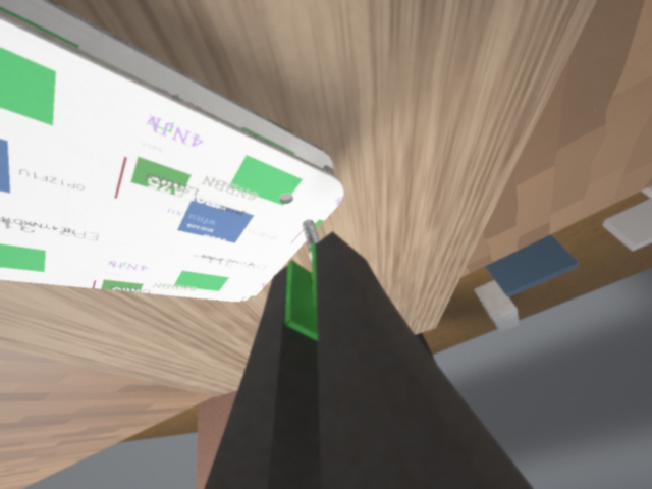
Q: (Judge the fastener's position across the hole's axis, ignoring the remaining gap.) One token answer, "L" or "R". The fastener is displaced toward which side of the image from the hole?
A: R
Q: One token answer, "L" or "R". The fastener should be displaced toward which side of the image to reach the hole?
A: L
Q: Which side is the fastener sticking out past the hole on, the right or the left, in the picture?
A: right
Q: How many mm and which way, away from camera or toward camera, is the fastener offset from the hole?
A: 4 mm away from the camera.
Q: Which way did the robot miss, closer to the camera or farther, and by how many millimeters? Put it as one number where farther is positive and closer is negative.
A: +4 mm
